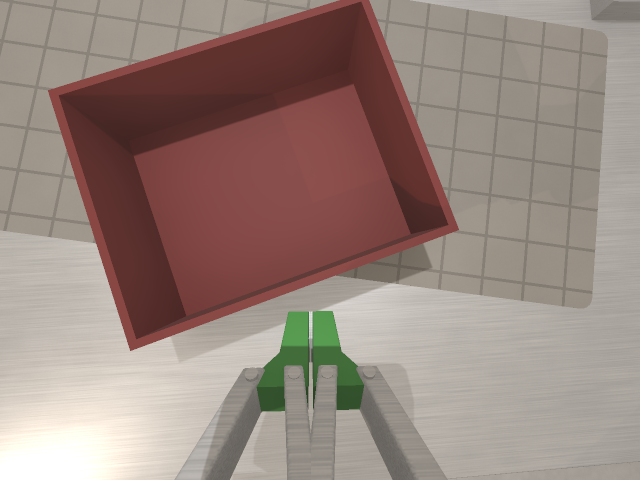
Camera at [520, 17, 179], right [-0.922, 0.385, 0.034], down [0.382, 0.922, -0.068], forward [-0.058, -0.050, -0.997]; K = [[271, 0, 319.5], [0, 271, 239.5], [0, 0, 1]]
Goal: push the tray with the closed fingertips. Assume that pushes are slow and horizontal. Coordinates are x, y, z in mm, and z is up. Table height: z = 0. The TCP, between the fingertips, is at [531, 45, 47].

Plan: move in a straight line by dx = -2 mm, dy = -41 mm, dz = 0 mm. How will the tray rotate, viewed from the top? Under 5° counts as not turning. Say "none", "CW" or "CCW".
none

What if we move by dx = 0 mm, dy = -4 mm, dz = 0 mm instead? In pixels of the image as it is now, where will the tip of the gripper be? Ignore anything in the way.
[307, 315]

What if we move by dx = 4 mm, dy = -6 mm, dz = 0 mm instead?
[298, 314]
